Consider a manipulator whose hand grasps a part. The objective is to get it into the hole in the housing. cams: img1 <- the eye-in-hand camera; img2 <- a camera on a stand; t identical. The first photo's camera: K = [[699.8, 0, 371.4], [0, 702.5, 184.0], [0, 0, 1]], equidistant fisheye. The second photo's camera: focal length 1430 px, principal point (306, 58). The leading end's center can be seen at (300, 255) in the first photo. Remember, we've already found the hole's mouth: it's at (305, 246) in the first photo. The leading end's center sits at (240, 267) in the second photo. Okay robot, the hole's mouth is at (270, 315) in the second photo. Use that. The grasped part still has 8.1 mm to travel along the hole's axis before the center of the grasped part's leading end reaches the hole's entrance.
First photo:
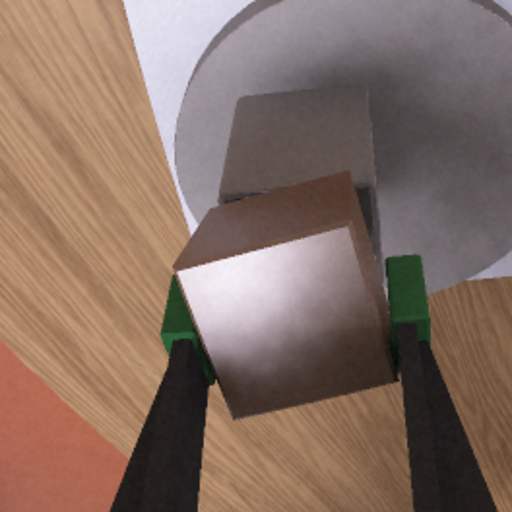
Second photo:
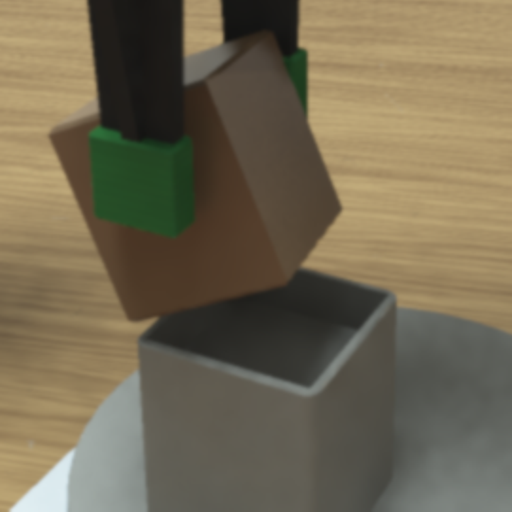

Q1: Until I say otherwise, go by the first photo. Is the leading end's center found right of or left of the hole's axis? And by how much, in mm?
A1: Left, 1.1 mm

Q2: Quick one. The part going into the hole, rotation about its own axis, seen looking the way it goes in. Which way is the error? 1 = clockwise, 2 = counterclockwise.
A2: 2

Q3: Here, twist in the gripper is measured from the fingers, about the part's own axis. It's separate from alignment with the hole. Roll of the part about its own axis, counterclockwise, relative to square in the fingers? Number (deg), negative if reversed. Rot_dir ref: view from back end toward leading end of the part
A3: 10

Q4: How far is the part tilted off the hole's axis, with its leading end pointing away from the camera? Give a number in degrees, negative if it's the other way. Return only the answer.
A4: 24

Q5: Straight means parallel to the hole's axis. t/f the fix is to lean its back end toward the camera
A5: false

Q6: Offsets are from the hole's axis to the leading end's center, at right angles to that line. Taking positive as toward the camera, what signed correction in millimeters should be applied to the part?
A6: -5.2 mm

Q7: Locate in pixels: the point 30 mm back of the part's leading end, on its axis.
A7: (289, 317)

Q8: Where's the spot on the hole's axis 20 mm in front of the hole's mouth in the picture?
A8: (303, 316)

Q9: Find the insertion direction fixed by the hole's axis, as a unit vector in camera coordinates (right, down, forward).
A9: [-0.05, -0.62, 0.78]

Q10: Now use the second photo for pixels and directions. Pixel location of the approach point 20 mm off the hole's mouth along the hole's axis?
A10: (268, 210)

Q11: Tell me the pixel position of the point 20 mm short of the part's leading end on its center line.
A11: (195, 158)

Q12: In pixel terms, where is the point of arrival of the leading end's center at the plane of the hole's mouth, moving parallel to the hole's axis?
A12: (241, 308)

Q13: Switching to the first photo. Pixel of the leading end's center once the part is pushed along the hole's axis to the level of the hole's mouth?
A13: (301, 228)

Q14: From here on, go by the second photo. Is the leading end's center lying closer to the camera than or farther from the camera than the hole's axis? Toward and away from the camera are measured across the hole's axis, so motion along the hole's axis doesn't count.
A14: Farther

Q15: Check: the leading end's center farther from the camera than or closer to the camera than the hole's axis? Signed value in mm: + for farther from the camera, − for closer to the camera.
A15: 2.5
